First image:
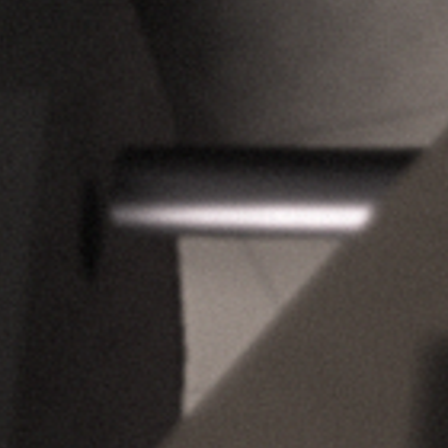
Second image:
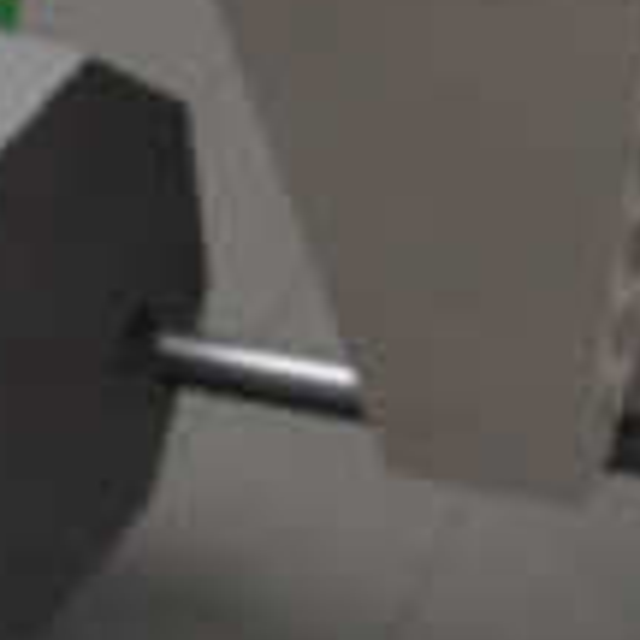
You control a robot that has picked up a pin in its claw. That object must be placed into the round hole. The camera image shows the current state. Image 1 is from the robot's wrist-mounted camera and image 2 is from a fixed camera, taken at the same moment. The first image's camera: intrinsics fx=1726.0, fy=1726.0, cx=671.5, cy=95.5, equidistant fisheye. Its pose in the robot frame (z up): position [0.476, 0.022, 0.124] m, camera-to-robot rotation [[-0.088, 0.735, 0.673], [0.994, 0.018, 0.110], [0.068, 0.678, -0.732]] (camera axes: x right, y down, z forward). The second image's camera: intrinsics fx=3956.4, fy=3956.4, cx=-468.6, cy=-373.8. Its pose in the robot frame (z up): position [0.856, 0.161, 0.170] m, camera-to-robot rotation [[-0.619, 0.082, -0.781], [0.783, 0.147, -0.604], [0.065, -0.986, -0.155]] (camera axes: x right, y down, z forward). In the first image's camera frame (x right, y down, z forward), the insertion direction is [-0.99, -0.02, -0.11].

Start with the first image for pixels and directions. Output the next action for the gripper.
Swing the pin's rear end 6.4° away from the camera, pivoting on its tip. Shift the pin 2 mm down in the image and 1 mm away from the camera. Then push it straight in.
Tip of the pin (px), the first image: [125, 190]
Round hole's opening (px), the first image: [91, 228]
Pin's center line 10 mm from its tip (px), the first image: [288, 192]
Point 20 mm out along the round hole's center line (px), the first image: [424, 235]
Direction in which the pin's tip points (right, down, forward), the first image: [-1.00, 0.00, 0.00]
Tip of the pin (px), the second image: [168, 357]
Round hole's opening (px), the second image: [136, 344]
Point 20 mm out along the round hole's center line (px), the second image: [338, 404]
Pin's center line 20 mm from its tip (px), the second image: [380, 397]
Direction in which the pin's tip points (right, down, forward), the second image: [-0.84, -0.07, 0.54]
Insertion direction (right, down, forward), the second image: [-0.78, -0.15, 0.60]
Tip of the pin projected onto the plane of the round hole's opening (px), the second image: [147, 351]
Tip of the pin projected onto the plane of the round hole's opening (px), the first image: [89, 189]
